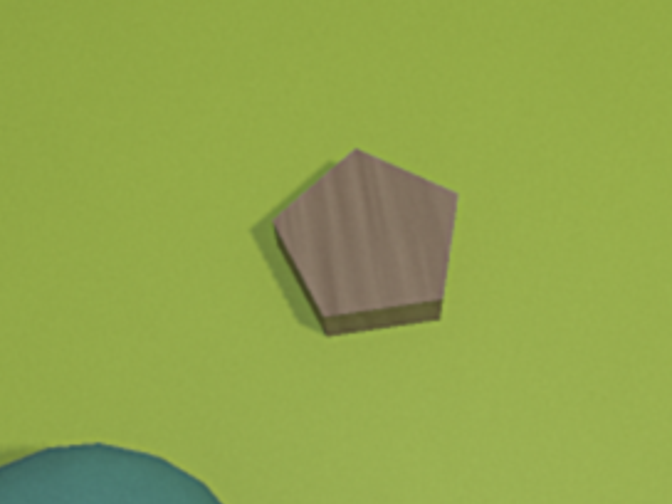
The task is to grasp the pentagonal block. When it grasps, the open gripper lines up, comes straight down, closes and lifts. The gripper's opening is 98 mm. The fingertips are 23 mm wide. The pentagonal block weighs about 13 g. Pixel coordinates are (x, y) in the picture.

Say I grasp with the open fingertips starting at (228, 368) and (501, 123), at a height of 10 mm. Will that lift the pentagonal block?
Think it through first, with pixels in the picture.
Way in: clear.
The fingers overlap it by 4 mm from their tips.
Width at the pads: 47 mm
Once gripped, the pads press on it head-on.
Weight: about 13 g
Center of mass: (370, 246), 0 mm horizontally from the middle of where it's gripped
The pads can hold that.
Answer: Yes.
